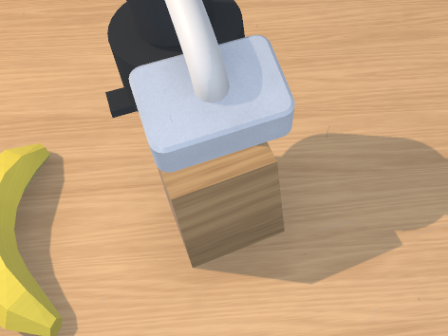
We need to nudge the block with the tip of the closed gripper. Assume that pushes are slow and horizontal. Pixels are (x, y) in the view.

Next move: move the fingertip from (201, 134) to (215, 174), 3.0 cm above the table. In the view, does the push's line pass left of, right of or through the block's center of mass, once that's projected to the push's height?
Through it

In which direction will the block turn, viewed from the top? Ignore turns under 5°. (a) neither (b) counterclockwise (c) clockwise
a
